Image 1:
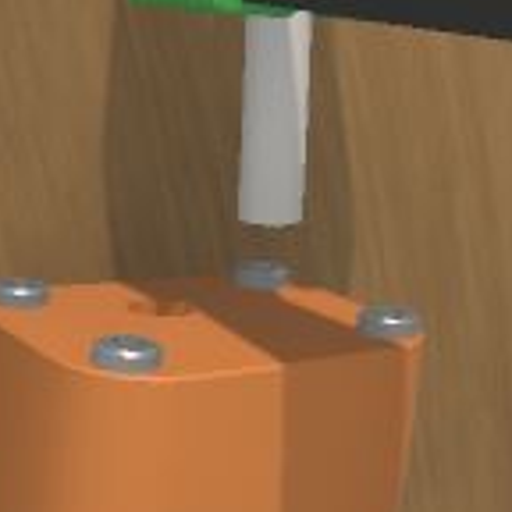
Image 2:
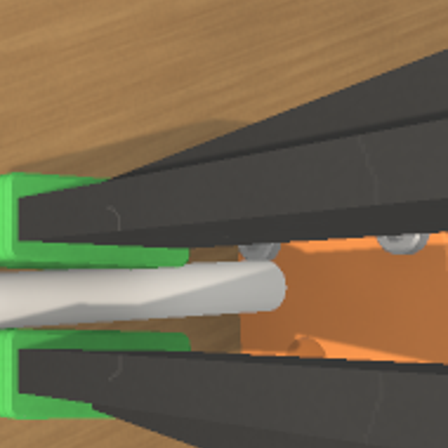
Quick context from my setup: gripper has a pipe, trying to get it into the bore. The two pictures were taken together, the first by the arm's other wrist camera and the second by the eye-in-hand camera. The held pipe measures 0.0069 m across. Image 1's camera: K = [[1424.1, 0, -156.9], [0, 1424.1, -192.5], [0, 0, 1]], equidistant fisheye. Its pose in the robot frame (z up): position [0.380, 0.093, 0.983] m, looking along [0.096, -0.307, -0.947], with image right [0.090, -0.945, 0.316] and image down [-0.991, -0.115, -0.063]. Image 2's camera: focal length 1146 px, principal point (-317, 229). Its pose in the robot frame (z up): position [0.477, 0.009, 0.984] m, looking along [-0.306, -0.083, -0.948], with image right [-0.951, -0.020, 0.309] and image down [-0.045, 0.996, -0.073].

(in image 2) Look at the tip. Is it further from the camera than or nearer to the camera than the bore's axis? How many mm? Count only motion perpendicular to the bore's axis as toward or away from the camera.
Nearer, 3.5 mm
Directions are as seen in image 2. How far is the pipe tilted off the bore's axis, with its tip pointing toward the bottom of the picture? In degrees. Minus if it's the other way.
-2
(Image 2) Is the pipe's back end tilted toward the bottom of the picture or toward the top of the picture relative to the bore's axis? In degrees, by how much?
Down, 2°
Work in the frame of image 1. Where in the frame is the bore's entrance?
(159, 308)
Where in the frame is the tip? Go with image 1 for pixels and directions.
(269, 218)
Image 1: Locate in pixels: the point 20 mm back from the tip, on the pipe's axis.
(278, 31)
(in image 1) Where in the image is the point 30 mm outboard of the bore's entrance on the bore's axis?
(181, 26)
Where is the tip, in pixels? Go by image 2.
(265, 285)
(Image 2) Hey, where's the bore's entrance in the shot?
(306, 363)
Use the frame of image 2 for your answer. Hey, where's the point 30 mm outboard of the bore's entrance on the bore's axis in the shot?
(127, 368)
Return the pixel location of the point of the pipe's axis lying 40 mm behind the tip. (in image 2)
(11, 299)
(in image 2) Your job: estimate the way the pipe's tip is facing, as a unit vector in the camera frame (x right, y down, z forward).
[0.95, -0.03, 0.32]
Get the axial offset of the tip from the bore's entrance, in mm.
9.9 mm
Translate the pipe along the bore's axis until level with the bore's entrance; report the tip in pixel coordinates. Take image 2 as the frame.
(322, 285)
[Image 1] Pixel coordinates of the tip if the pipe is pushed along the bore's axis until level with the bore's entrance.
(260, 307)
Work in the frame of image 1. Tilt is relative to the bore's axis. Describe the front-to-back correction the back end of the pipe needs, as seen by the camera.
Leaning away from the camera
